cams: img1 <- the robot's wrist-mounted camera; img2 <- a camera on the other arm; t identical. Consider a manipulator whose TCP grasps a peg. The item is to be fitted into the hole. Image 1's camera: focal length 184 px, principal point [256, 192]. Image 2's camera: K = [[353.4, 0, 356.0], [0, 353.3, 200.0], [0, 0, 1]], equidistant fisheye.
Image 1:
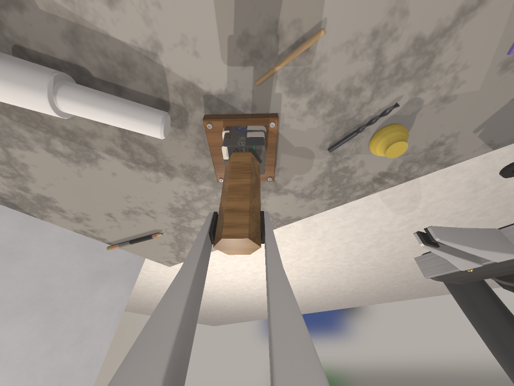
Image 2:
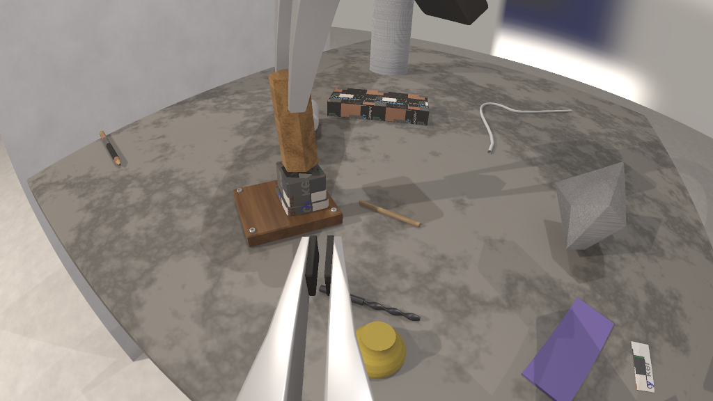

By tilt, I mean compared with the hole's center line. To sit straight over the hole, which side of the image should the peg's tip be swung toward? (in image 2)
Left
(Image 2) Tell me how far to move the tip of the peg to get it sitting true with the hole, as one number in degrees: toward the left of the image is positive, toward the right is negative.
5°
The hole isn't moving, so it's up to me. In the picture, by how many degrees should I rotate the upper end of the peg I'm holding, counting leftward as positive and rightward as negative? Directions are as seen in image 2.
-5°
